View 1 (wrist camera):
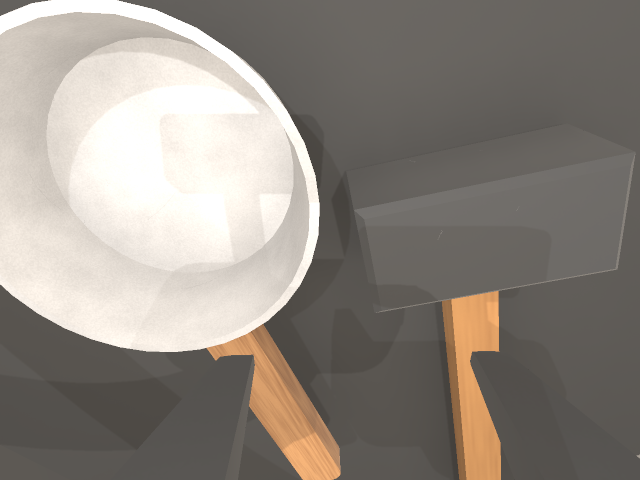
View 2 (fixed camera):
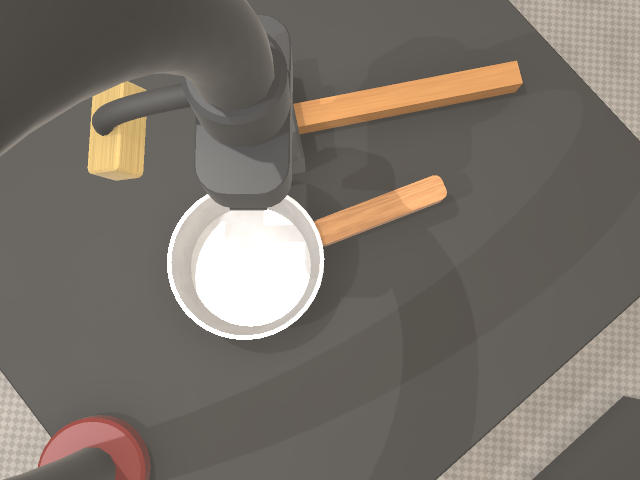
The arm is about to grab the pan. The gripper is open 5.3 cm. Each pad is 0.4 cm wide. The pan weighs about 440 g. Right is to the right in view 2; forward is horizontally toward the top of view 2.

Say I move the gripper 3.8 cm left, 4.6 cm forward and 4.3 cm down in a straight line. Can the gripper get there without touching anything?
Yes
